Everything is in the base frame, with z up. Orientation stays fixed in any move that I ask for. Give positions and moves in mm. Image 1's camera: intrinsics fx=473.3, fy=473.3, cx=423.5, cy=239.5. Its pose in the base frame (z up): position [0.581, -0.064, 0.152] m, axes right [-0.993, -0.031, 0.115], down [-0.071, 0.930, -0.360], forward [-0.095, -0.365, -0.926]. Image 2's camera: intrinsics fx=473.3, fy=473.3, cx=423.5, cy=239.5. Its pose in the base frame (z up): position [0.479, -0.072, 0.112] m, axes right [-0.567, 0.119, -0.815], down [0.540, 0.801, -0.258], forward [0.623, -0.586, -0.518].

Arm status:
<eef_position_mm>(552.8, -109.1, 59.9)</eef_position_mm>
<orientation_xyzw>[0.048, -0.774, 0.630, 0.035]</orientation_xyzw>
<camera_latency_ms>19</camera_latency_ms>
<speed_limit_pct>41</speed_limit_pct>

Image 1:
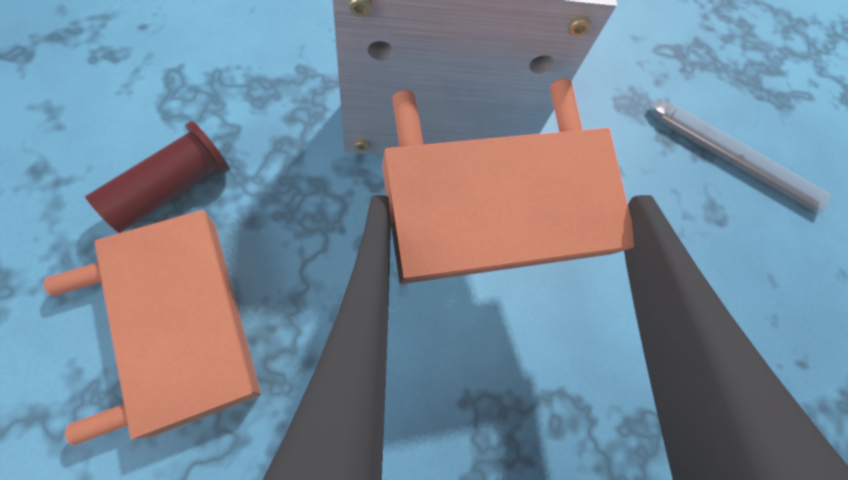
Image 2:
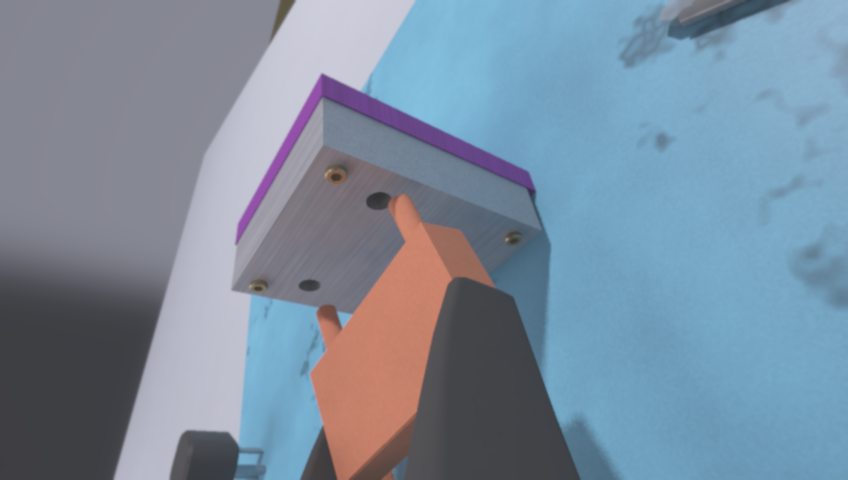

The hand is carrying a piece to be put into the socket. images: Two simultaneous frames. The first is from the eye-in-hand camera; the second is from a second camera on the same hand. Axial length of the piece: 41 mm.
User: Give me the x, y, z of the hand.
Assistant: (552.8, -109.1, 59.9)
